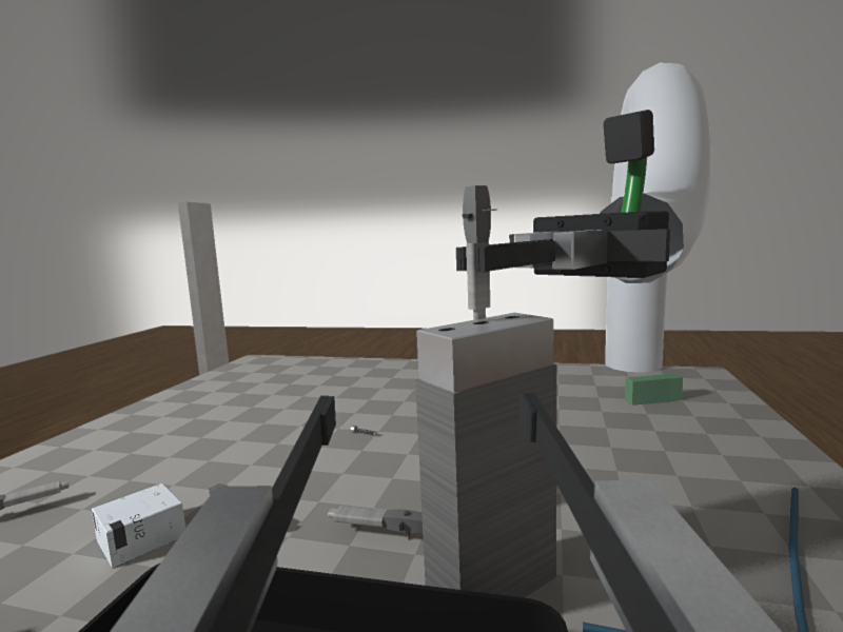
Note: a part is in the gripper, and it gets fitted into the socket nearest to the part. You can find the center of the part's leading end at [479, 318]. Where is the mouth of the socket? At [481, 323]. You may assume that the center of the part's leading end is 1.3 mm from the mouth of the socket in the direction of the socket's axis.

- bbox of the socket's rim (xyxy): [473, 321, 488, 324]
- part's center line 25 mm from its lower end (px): [478, 271]
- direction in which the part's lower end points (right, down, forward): [0.05, 0.98, 0.17]
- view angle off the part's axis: 79°
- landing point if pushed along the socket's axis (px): [479, 321]
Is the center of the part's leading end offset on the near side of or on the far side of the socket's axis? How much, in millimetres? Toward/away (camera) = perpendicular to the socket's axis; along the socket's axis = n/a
Unclear from this view: somewhere between 1 mm to the far side and 13 mm to the far side. A closer look or another angle would help.
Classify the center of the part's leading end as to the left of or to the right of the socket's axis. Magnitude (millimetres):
1 mm left
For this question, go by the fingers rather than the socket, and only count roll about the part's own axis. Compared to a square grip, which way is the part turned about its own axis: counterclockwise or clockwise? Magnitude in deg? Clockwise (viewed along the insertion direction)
Can't tell exactly from this view: somewhere between 25° clockwise and 9° counterclockwise. I'd look again from closer, or from another side.
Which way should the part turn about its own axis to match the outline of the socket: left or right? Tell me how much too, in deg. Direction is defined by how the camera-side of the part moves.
Unclear from this view: probably between 10° left and 25° right. A closer look or another angle would help.
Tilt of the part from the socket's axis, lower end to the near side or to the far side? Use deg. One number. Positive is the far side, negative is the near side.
0
